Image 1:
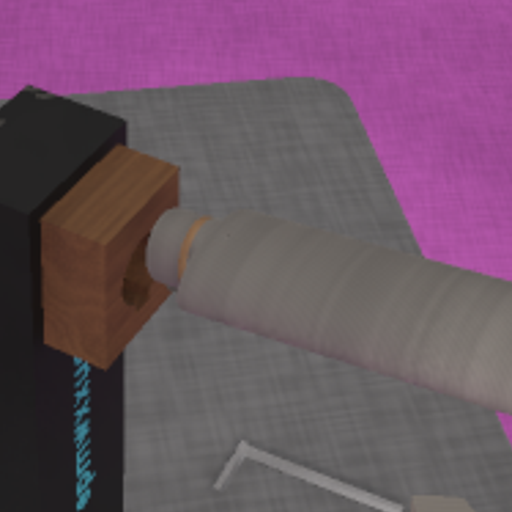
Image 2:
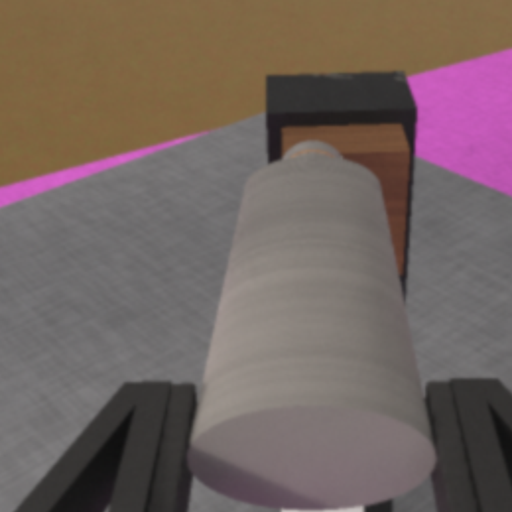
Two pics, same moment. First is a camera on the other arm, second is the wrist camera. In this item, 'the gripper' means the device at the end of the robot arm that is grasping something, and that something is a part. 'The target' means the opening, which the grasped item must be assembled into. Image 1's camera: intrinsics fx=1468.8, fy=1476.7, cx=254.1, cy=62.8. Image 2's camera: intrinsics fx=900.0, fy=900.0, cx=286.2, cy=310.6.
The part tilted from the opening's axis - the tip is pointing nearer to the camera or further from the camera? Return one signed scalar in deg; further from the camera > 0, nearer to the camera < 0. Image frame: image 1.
8
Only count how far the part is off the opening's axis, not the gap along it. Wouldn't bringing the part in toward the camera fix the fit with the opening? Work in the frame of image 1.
No
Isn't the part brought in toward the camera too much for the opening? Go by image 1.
Yes
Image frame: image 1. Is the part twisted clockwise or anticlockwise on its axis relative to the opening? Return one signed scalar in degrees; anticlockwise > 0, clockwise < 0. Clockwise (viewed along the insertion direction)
0
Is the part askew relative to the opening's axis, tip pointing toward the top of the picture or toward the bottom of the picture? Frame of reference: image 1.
Down
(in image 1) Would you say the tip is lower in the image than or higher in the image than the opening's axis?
Higher
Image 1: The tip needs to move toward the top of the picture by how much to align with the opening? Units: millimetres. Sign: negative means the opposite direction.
-4.8
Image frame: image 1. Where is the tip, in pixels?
[166, 243]
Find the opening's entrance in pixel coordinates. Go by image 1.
[143, 268]
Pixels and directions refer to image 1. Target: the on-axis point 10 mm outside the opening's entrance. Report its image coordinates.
[197, 289]
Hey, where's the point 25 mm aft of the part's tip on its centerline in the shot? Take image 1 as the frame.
[311, 286]
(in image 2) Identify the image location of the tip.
[312, 172]
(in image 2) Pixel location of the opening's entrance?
[345, 217]
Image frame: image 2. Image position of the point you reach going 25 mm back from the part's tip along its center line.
[312, 225]
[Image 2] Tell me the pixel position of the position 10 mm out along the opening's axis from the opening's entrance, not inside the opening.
[349, 245]
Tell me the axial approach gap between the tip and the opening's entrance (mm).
7.7
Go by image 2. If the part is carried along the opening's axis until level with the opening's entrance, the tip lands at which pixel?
[310, 153]
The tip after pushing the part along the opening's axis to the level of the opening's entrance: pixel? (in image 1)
[122, 226]
